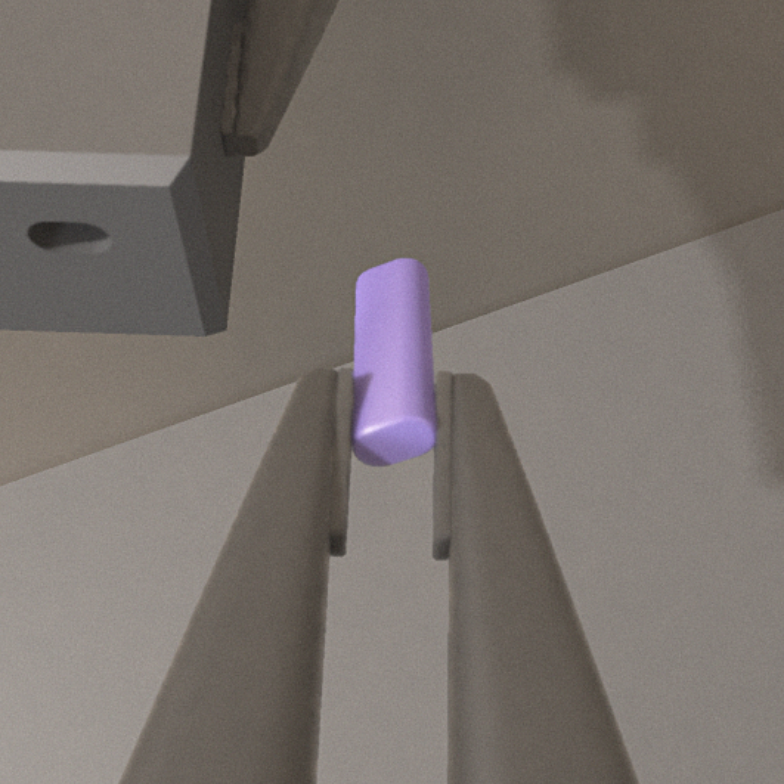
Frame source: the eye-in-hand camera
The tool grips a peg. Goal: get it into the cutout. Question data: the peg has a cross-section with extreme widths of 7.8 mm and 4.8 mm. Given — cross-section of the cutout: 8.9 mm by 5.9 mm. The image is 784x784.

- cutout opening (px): (69, 237)
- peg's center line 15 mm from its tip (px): (393, 368)
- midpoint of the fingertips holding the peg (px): (394, 382)
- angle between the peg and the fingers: 18.3 degrees
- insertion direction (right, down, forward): [0.03, -0.88, 0.47]
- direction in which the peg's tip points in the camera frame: [0.00, -0.62, 0.78]
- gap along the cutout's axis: 3.6 mm
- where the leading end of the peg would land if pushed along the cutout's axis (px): (393, 251)

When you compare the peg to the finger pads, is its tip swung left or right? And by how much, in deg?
1.7 degrees left

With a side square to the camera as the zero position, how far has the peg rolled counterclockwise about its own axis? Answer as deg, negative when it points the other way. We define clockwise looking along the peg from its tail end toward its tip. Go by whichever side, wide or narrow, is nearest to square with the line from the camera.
+22.4

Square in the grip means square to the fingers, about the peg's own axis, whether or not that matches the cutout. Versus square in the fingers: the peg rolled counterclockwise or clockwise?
counterclockwise

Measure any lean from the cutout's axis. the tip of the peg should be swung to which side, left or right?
left

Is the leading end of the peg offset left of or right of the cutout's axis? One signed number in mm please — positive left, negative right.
-34.1

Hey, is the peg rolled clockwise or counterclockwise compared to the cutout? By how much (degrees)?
24.0 degrees counterclockwise

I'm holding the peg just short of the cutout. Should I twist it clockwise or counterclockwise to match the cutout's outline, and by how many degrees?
Clockwise, 24.0 degrees.

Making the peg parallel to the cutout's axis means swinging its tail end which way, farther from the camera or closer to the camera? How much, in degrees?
23.7 degrees farther
